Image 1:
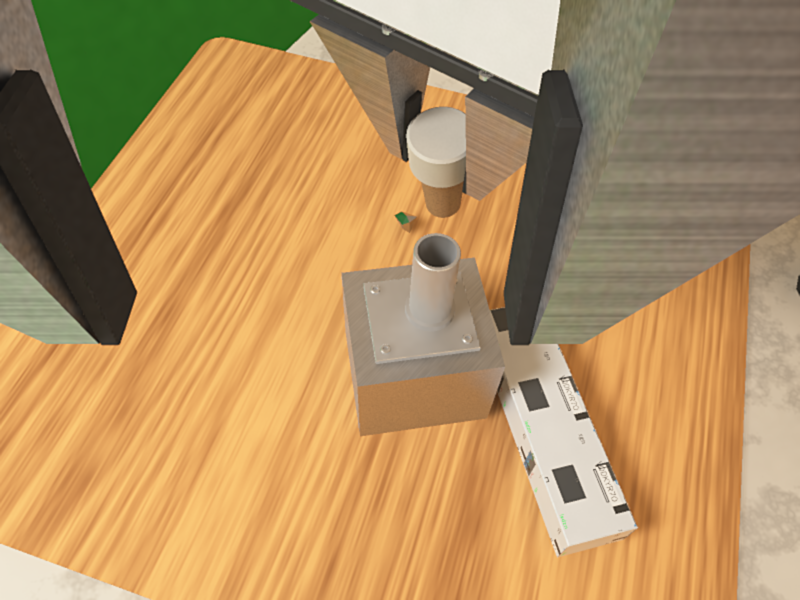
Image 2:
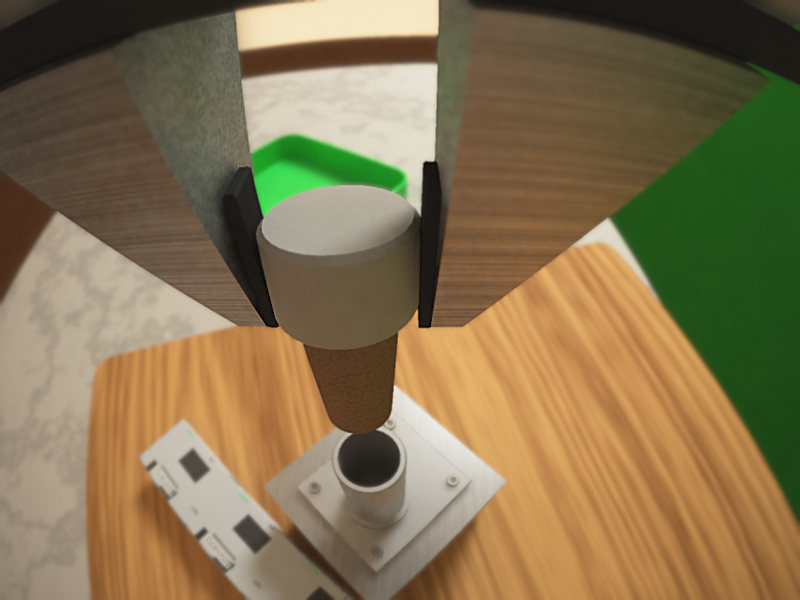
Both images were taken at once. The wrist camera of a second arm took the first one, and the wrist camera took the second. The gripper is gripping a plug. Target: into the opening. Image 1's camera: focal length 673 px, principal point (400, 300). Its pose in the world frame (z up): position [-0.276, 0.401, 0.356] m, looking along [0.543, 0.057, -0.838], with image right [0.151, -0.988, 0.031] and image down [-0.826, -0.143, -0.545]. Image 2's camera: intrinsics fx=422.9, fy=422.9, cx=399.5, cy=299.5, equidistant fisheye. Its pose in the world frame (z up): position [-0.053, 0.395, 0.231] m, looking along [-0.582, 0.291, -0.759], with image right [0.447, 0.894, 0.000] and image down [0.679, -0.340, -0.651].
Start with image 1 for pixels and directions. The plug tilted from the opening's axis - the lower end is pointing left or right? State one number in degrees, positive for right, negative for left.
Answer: +5

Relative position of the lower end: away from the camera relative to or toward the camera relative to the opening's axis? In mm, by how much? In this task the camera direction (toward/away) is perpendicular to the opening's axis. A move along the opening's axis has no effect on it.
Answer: toward, 0.1 mm

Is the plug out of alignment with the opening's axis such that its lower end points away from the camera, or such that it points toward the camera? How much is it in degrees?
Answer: away, 10 degrees
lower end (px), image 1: (443, 202)
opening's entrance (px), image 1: (437, 251)
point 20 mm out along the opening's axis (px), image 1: (440, 222)
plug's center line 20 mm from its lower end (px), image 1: (442, 174)
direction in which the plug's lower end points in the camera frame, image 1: [0.07, 0.40, 0.91]
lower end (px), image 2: (359, 406)
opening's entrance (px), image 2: (369, 457)
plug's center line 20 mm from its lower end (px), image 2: (350, 339)
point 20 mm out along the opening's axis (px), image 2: (363, 430)
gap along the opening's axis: 32.7 mm
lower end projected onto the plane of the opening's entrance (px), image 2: (369, 457)
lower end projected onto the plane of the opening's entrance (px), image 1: (437, 251)
